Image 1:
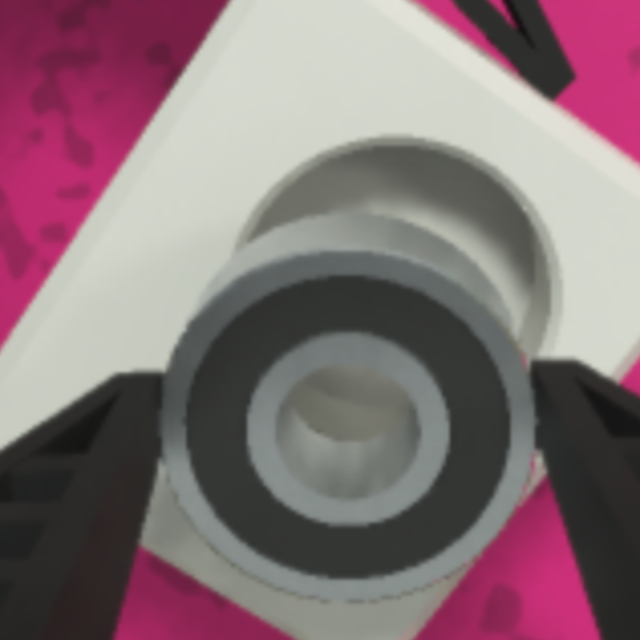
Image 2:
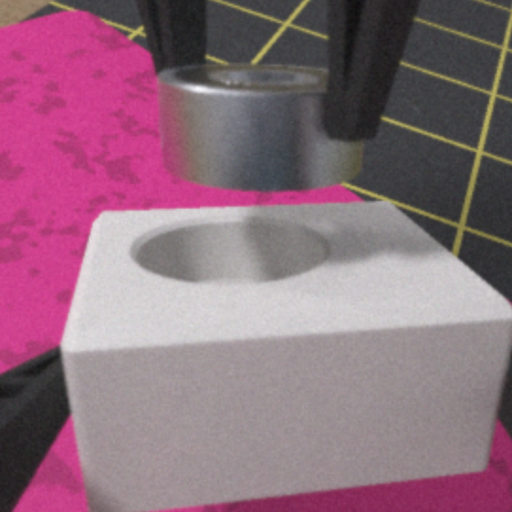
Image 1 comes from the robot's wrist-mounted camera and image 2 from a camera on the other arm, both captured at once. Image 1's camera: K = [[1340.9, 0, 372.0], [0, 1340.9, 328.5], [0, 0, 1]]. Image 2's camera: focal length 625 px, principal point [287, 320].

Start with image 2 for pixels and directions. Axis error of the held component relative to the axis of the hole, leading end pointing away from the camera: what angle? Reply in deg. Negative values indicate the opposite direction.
2
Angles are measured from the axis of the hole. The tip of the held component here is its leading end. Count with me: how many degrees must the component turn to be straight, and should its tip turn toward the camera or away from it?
2 degrees, toward the camera.
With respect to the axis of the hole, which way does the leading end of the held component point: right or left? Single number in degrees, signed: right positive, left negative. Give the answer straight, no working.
-1
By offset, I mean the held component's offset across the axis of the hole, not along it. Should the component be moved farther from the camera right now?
Yes
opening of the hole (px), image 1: [394, 304]
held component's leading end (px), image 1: [351, 381]
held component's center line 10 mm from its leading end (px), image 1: [348, 422]
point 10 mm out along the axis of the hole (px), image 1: [399, 337]
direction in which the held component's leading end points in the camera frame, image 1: [0.01, -0.29, 0.96]
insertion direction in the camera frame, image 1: [-0.03, -0.30, 0.95]
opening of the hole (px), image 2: [231, 245]
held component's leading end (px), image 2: [262, 162]
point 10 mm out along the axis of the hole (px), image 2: [229, 183]
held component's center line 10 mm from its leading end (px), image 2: [263, 92]
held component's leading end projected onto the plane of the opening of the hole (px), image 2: [262, 247]
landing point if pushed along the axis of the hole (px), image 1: [349, 333]
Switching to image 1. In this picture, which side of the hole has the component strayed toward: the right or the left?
It has strayed toward the left.
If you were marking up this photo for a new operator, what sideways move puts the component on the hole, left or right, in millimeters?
Right, 4.5 mm
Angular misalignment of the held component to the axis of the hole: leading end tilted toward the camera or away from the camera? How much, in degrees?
away, 1°
